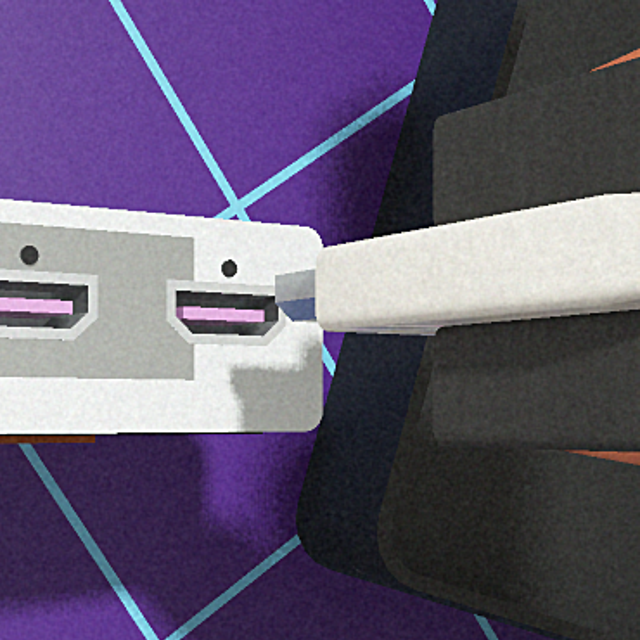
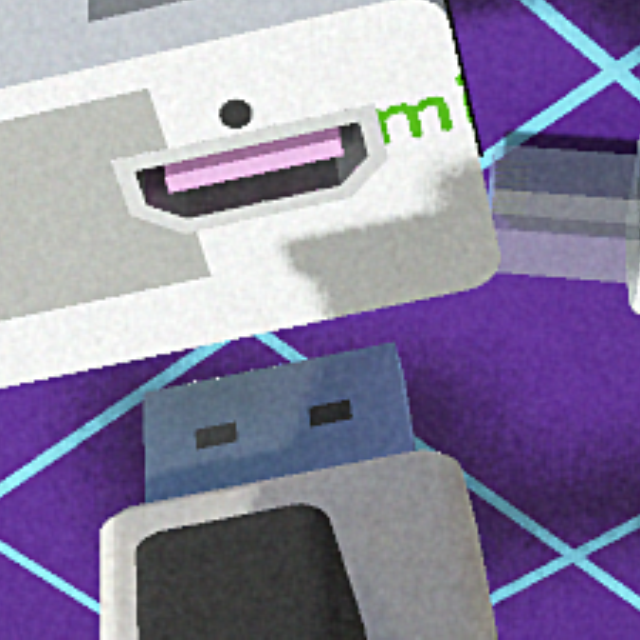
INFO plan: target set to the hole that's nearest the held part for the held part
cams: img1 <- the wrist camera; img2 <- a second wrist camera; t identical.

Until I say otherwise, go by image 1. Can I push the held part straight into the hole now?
Yes. It's lined up and straight, so guide it straight in.

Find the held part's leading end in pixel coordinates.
(329, 301)

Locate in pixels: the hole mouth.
(228, 313)

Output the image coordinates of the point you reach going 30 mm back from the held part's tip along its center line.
(569, 271)

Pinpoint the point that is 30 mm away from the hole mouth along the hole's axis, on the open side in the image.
(412, 290)

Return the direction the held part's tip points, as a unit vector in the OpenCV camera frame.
[-0.46, 0.00, 0.89]

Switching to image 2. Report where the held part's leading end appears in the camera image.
(276, 391)

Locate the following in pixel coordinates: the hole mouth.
(254, 174)

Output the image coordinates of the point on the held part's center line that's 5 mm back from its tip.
(283, 463)

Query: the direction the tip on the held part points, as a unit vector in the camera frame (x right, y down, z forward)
[-0.03, -0.57, 0.82]

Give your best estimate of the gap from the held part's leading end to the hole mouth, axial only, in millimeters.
18.0 mm

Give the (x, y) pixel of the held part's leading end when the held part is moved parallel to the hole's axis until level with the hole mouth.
(254, 174)

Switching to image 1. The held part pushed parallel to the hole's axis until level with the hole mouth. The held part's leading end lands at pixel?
(228, 314)
